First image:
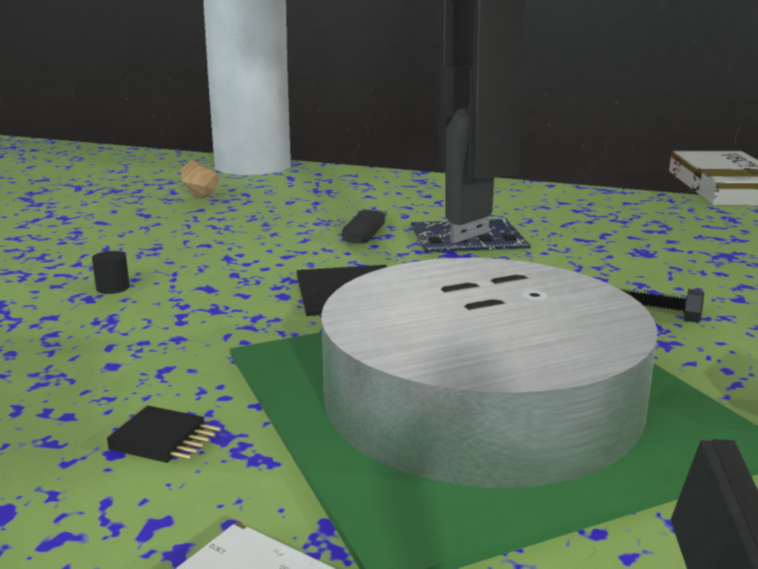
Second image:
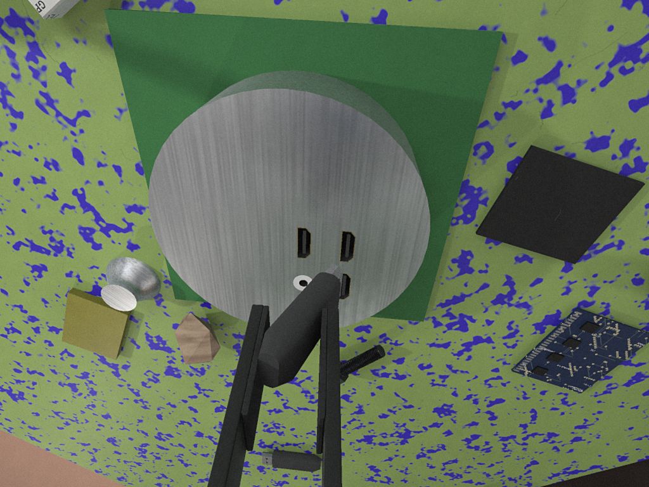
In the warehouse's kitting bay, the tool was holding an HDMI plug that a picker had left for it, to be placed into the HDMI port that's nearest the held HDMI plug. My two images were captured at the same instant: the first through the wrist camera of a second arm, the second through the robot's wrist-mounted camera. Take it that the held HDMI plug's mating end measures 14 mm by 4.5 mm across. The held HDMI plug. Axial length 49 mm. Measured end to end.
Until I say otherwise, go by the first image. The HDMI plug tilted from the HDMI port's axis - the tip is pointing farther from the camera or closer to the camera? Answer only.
farther

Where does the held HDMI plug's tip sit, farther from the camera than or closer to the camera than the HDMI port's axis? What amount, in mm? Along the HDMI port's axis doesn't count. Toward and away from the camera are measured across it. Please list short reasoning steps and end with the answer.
The first image: tip at [468, 234], HDMI port at [458, 287]
The second image: tip at [336, 282], HDMI port at [347, 247]
Let g be the gap along the axis, d the offset away from the first image's camera, and s the offset to the right in the first image
s ≈ 2.6 mm
In the first image it looks 18.8 mm out along the axis: 0.93 g + 0.37 d = 18.8
In the second image it looks -3.5 mm across the axis (right is positive): 0.85 d - 0.53 s = -3.5
Solving: g = 21.2 mm, d = -2.5 mm
Answer: closer, 2.5 mm

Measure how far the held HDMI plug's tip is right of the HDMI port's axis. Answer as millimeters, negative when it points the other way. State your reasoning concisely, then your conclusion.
Tip at [468, 234], HDMI port at [458, 287]
Gap along the axis ≈ 21.2 mm
Pushed straight in, it lands at [465, 289]
Its miss has a component of 7.1 px right
Scale that way ≈ 2.74 px/mm
Offset = 7.1 / 2.74 = 2.6 mm
Answer: 2.6

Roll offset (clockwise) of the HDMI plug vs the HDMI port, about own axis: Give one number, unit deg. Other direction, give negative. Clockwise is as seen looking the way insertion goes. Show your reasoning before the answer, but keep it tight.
Across its tip, its midline runs from [450, 240] to [485, 228]
Matched to the HDMI port, that would run from [450, 240] to [485, 228]
So it's rolled about 0°
Answer: 0
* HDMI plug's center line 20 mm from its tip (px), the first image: [469, 188]
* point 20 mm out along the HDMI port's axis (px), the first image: [460, 235]
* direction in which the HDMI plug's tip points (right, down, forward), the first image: [0.05, 0.75, 0.66]
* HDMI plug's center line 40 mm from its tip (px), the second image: [285, 348]
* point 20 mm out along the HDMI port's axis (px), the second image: [346, 278]
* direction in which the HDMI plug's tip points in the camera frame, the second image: [0.37, -0.35, 0.86]
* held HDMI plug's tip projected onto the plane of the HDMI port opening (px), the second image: [338, 248]

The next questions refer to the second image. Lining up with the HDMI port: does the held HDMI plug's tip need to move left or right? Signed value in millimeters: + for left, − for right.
-3.5
